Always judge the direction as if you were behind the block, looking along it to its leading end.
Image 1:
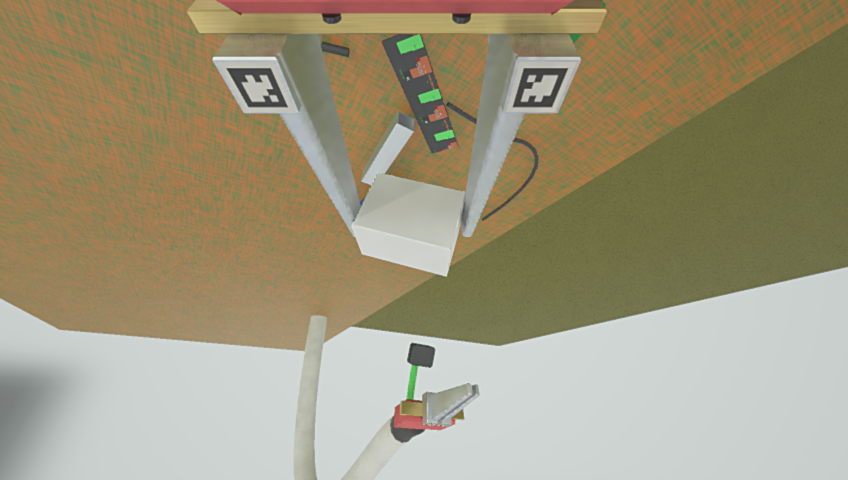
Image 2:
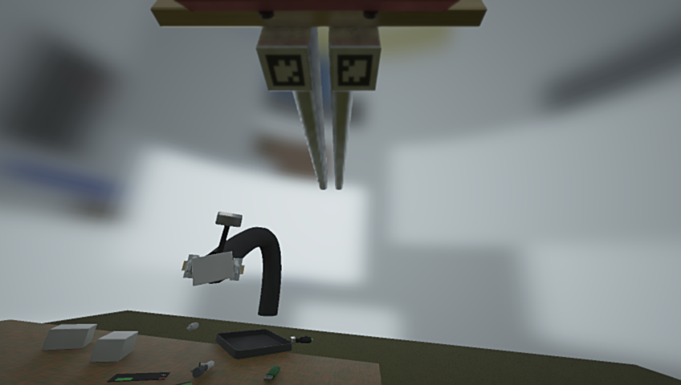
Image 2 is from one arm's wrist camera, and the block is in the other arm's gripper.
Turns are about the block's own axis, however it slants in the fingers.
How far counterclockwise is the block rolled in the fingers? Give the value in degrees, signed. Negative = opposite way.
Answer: -16
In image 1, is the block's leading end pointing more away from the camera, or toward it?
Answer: away
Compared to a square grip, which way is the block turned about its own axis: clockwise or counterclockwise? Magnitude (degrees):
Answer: clockwise, 16 degrees
